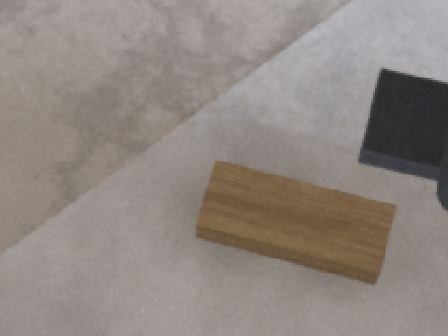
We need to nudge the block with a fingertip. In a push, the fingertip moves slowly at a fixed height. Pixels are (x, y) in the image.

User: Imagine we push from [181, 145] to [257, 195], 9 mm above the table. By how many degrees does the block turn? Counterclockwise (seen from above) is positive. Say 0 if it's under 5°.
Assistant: 0
